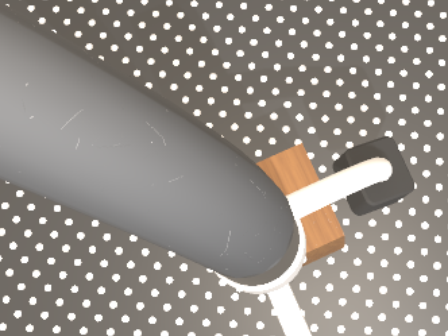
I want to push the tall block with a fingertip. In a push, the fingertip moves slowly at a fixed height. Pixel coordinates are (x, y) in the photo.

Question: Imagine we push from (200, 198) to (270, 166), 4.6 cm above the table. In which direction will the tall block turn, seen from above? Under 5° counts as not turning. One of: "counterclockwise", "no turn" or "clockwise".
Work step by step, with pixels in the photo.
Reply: In the photo, it goes mostly right.
The center of mass is at (301, 207).
The push's line passes above the center of mass.
Pushing right, above the center of mass, turns it clockwise.
Answer: clockwise
